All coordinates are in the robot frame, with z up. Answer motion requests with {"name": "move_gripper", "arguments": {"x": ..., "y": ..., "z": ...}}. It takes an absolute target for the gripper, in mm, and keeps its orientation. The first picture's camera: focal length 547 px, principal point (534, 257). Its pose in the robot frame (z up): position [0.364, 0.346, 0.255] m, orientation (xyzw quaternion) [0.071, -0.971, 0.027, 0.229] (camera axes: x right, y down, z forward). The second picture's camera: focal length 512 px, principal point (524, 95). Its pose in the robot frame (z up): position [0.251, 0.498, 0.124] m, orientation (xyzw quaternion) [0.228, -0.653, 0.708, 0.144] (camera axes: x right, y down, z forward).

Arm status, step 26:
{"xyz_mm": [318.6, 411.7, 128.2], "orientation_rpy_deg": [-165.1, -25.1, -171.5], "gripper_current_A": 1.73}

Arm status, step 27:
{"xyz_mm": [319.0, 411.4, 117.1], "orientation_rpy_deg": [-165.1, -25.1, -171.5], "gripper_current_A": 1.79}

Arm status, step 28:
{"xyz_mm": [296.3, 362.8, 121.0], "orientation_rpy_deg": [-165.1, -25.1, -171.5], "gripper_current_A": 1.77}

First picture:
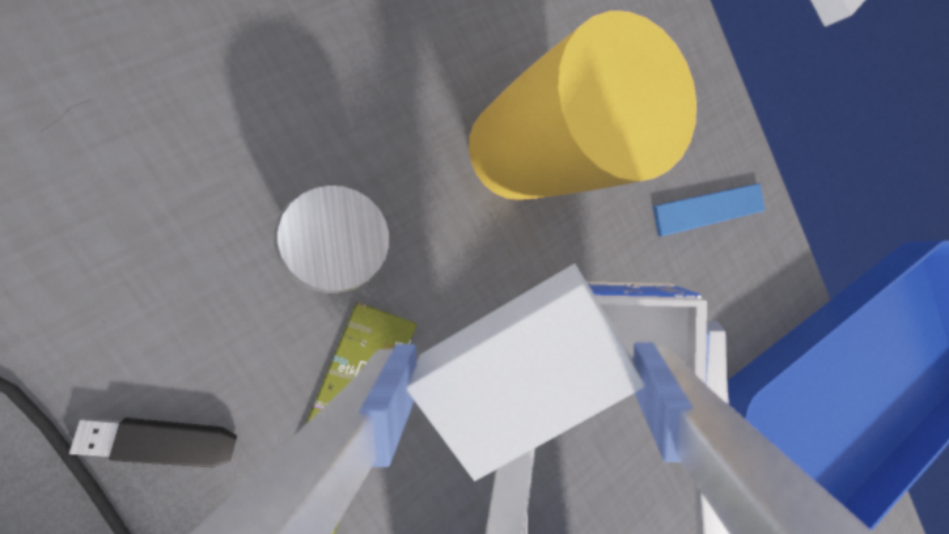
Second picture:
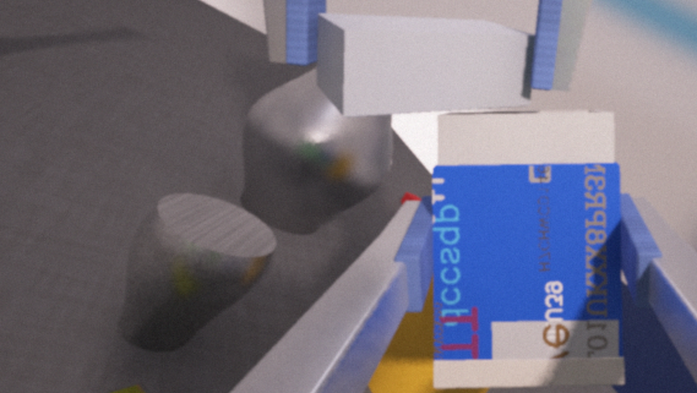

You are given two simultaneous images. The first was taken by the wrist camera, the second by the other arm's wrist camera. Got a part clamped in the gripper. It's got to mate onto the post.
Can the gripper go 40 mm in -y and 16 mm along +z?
{"name": "move_gripper", "arguments": {"x": 296.3, "y": 322.8, "z": 137.0}}

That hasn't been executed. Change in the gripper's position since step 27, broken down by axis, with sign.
[-22.7, -48.6, 3.9]
